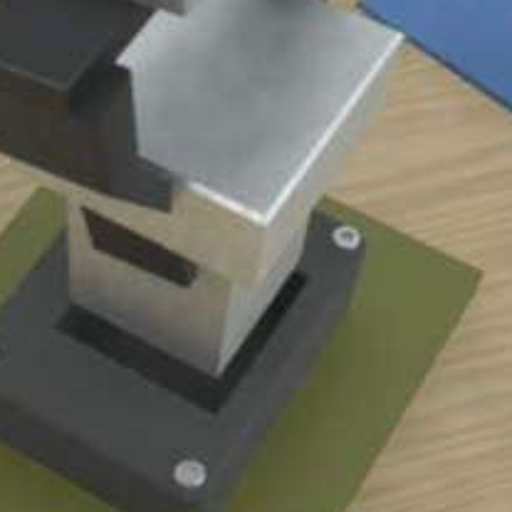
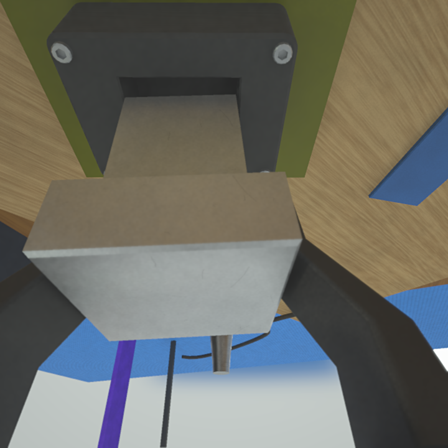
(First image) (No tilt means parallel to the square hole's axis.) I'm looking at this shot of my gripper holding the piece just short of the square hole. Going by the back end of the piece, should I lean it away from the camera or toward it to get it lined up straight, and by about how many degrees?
Toward the camera, 3°

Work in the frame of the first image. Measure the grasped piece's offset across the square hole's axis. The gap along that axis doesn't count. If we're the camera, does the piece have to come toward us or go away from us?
toward us

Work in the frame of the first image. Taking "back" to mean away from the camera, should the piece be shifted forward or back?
forward
